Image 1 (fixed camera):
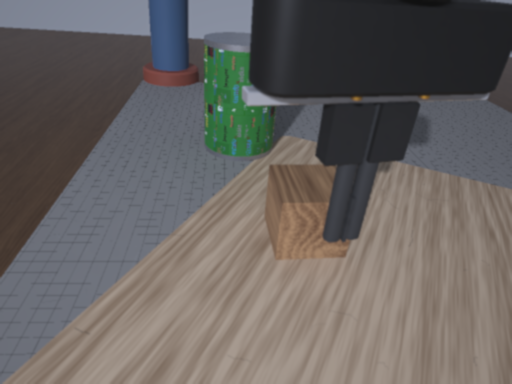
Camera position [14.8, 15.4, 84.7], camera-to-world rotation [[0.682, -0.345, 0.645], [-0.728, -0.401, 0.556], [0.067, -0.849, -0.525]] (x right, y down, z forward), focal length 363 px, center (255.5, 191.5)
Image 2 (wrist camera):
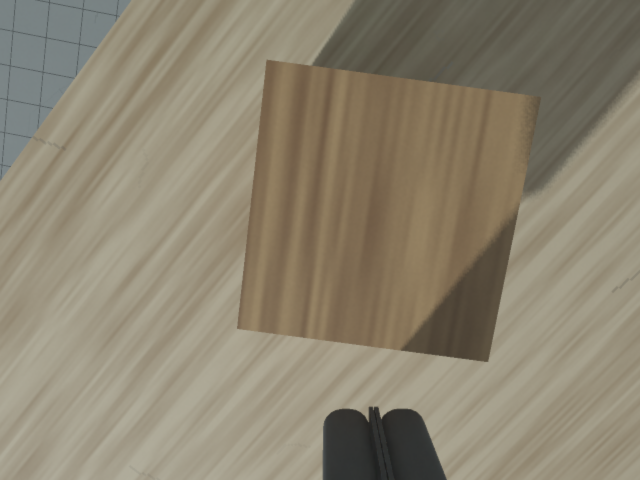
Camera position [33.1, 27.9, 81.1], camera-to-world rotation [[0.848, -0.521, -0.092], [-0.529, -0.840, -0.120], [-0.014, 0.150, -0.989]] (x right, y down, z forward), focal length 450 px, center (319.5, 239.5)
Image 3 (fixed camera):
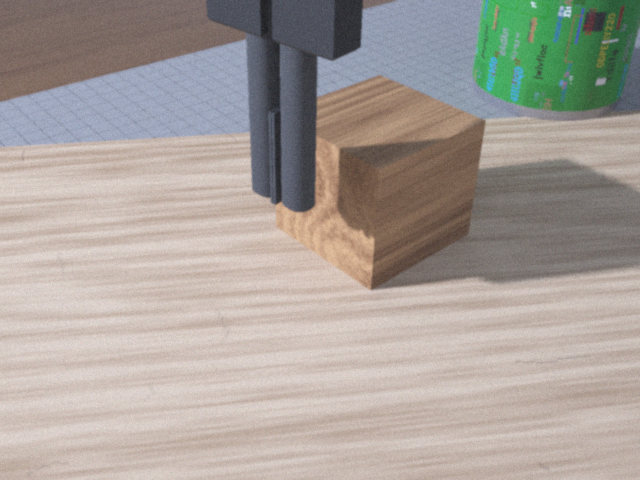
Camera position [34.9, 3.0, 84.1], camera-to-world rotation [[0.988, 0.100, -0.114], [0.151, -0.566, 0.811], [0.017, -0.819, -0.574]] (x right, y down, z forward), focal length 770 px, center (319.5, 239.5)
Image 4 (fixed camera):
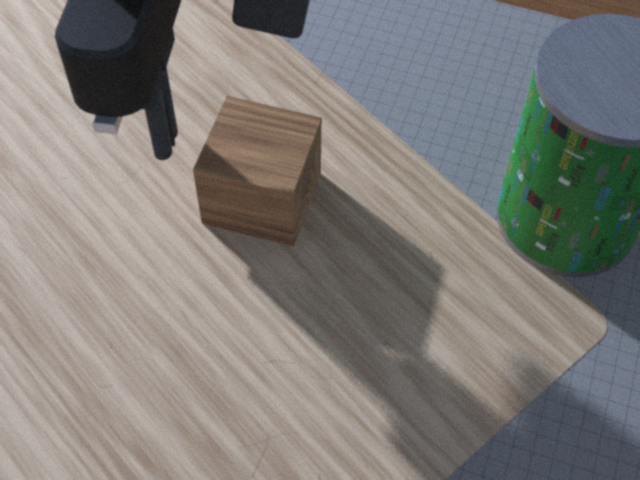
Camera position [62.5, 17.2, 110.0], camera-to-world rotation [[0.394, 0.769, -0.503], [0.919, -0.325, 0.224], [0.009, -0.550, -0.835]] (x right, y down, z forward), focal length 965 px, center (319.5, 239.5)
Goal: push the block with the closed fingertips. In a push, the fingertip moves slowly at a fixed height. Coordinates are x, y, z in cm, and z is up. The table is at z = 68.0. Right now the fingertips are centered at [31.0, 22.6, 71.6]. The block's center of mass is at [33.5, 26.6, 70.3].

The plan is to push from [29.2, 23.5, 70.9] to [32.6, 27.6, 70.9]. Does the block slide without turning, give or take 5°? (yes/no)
no
